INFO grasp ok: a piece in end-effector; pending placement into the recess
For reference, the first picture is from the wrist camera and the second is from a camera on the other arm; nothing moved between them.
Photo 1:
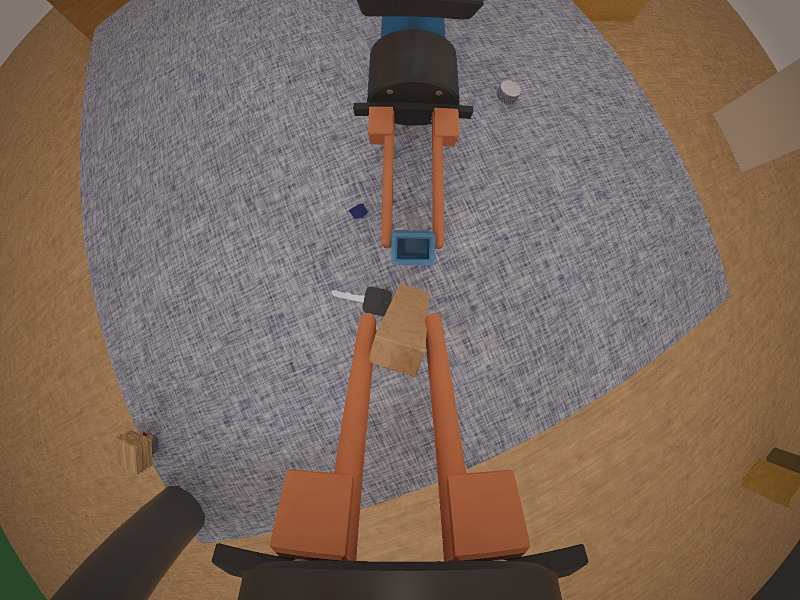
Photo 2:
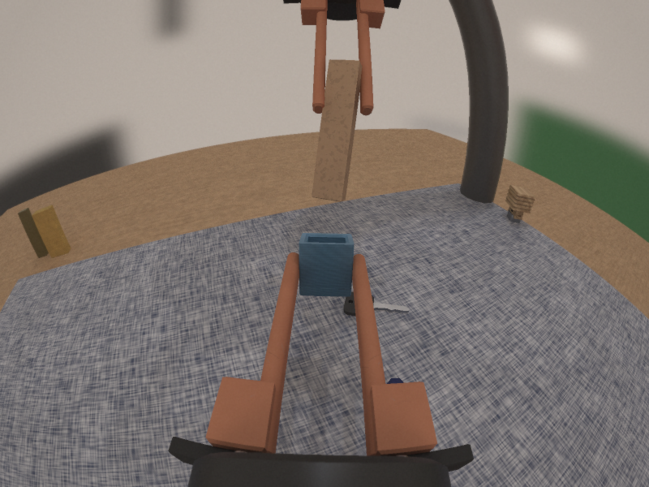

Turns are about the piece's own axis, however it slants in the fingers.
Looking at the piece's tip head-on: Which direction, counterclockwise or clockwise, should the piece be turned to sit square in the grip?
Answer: clockwise
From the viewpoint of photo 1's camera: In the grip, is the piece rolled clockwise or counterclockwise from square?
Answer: clockwise
